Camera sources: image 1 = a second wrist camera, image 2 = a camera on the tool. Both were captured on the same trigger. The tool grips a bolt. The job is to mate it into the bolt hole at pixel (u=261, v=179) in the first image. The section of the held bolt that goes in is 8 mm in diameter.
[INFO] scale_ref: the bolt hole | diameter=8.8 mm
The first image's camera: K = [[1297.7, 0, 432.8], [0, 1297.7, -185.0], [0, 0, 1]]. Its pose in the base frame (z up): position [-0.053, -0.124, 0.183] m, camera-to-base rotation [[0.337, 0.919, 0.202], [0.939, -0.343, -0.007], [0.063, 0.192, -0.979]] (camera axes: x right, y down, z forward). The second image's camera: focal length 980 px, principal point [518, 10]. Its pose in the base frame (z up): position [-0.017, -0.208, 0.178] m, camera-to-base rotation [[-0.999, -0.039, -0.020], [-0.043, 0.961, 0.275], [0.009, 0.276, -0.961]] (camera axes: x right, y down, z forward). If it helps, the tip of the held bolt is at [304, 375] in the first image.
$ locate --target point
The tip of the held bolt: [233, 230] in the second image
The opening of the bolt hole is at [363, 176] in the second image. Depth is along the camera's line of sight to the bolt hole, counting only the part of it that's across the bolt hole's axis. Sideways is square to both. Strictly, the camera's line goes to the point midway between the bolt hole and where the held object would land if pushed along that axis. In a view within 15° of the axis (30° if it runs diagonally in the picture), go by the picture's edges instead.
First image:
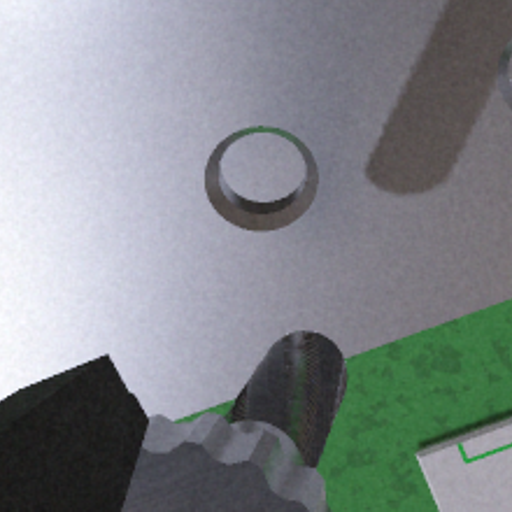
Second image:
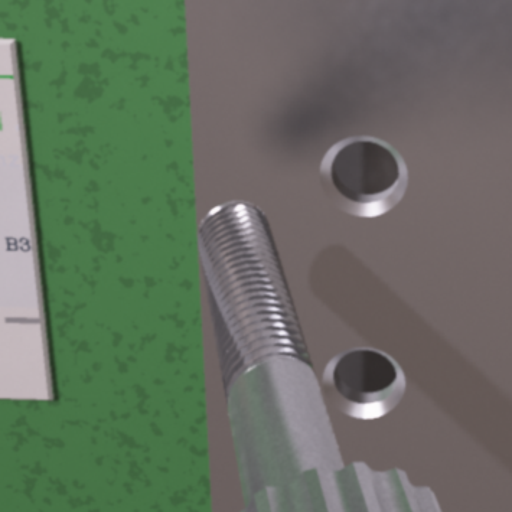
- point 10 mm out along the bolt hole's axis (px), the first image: [254, 230]
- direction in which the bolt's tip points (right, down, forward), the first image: [0.03, 0.17, 0.98]
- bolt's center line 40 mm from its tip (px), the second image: [296, 489]
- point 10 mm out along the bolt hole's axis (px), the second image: [351, 213]
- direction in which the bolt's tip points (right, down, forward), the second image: [-0.38, -0.30, 0.88]
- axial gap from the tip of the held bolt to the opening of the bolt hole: 14 mm
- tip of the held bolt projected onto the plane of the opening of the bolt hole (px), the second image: [263, 175]
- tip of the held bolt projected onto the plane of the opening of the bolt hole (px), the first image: [309, 286]

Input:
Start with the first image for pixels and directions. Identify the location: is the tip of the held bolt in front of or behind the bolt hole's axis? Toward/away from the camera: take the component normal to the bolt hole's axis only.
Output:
behind

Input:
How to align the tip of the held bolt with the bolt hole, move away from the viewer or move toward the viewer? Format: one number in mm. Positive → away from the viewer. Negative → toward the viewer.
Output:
-11

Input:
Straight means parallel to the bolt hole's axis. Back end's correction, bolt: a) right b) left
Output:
a

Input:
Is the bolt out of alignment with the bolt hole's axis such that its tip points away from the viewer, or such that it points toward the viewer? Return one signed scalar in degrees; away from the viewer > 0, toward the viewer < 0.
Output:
20.6

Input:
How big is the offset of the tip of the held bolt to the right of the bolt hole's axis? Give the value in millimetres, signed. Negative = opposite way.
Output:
6

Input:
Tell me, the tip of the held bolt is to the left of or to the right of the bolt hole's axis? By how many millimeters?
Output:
right, 6 mm
